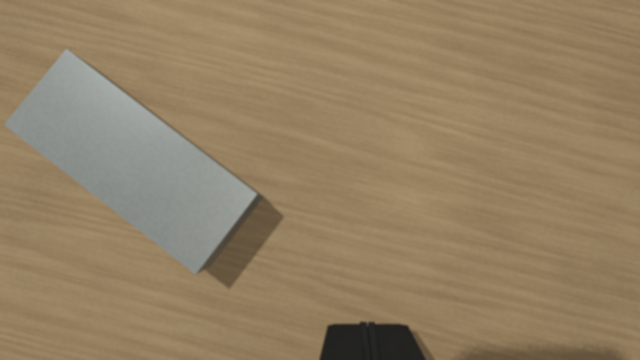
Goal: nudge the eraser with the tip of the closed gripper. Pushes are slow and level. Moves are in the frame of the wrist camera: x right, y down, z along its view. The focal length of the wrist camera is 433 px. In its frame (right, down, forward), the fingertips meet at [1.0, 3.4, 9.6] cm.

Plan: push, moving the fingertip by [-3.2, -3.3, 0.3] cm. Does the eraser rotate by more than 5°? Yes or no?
Yes

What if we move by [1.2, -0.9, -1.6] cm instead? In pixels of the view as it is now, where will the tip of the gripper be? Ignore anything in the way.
[442, 315]
